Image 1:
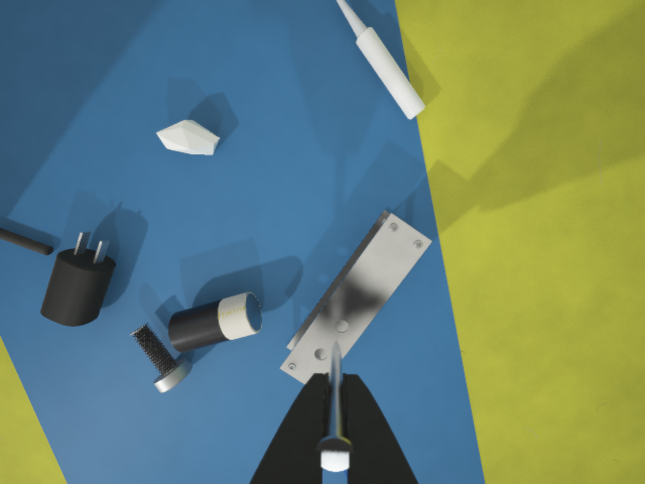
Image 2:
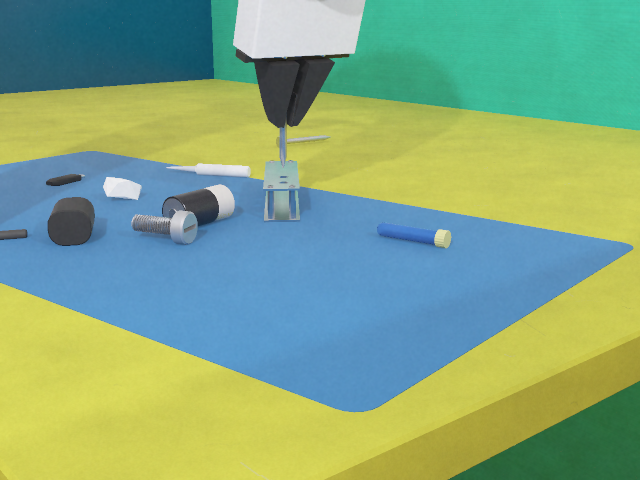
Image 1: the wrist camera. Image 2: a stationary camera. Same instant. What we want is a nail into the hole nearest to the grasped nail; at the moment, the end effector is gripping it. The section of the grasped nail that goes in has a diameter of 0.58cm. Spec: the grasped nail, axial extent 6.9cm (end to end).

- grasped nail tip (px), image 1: [336, 340]
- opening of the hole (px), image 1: [341, 326]
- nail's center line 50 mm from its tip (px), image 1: [335, 409]
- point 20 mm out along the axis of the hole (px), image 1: [342, 344]
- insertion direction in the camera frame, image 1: [0.04, -0.17, 0.98]
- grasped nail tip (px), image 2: [283, 167]
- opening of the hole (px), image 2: [283, 177]
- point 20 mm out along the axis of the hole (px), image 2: [283, 151]
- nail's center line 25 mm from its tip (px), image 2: [283, 136]
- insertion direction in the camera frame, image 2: [0.01, 0.96, 0.27]
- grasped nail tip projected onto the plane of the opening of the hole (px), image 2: [283, 178]
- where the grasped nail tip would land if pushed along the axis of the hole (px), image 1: [336, 333]
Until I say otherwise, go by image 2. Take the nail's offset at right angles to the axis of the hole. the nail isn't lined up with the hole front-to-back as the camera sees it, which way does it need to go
back, away from the camera
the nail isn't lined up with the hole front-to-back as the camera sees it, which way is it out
forward, toward the camera
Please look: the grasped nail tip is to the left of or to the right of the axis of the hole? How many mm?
left, 0.1 mm
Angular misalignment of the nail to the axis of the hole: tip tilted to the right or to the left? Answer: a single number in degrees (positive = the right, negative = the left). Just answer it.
-1
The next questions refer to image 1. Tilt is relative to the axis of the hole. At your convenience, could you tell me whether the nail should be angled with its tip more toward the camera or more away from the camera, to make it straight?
Away
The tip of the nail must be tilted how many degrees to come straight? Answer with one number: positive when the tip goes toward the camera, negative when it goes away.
-2°
